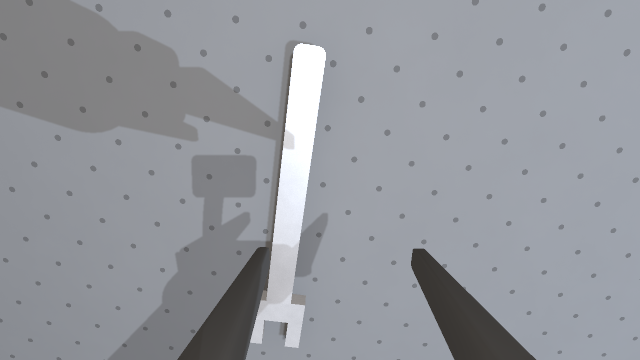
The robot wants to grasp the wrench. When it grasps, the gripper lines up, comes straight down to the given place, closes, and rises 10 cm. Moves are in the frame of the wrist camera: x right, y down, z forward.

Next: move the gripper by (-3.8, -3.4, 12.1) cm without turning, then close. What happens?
It swings in the fingers, since they grip too far from its center of mass.
